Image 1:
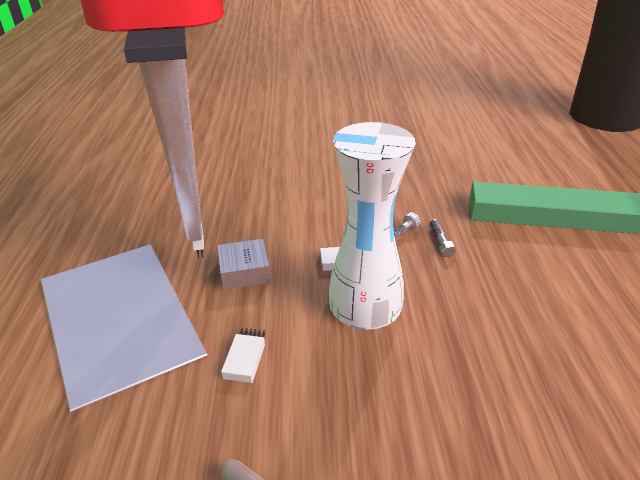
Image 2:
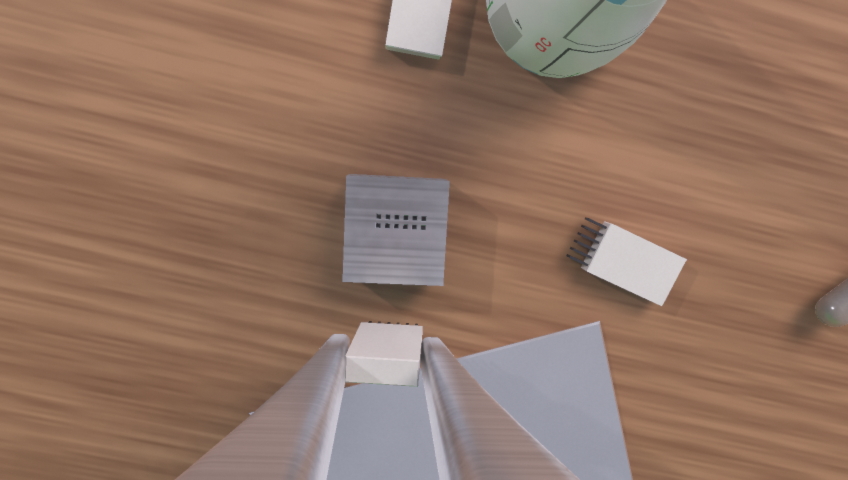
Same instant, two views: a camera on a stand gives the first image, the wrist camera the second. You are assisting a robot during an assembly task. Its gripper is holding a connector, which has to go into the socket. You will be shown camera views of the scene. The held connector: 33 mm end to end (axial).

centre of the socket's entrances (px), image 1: (247, 255)
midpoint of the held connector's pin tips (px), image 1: (200, 251)
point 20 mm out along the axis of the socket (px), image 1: (244, 230)
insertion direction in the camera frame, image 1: [0.02, 0.80, 0.60]
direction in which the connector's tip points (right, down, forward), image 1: [0.03, 0.85, 0.53]
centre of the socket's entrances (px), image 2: (401, 222)
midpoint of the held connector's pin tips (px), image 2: (393, 328)
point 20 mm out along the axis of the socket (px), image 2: (403, 231)
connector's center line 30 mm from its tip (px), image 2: (383, 366)
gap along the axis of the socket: 8.1 mm
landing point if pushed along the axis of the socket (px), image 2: (393, 319)
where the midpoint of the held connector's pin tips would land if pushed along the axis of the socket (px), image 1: (202, 261)
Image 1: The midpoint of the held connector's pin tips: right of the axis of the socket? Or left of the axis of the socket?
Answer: left
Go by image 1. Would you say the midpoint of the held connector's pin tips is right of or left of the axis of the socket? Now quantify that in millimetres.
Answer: left, 28.4 mm
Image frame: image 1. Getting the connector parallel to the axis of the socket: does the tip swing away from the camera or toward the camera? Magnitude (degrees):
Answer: away, 5 degrees
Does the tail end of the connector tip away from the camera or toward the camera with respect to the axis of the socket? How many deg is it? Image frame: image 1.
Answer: away, 5 degrees
